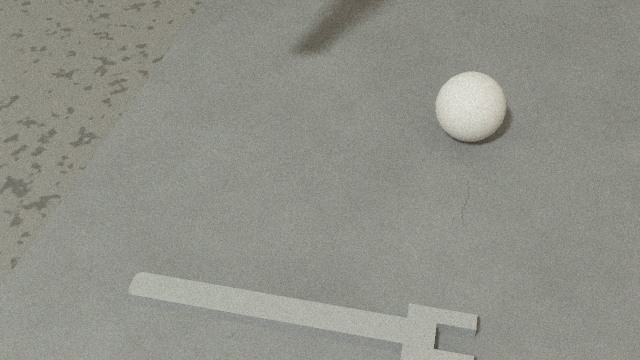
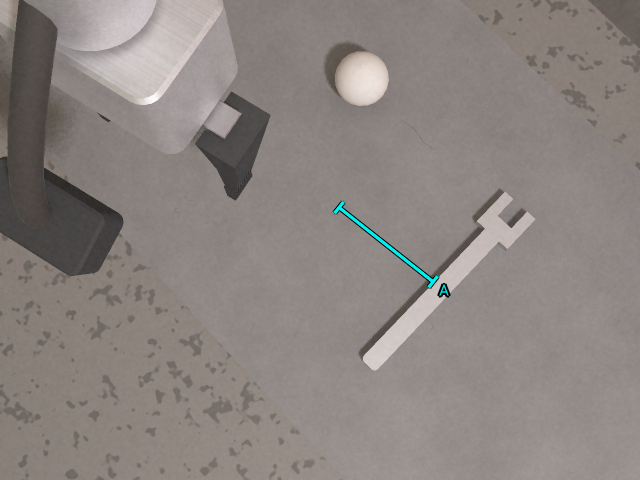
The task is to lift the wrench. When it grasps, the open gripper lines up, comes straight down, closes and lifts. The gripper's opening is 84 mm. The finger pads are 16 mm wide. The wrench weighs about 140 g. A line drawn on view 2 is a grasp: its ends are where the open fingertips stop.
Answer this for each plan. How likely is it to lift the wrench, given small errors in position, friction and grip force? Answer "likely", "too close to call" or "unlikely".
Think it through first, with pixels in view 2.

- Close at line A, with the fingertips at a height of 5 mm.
Open fingertips: (339, 207) and (433, 281)
Way in: a finger hits the wrench at (432, 295).
Answer: unlikely
